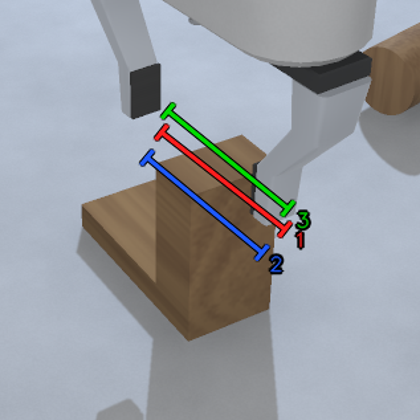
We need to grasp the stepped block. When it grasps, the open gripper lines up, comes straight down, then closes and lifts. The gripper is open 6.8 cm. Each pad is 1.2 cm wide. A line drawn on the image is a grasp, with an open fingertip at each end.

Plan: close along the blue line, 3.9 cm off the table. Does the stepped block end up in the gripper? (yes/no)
yes
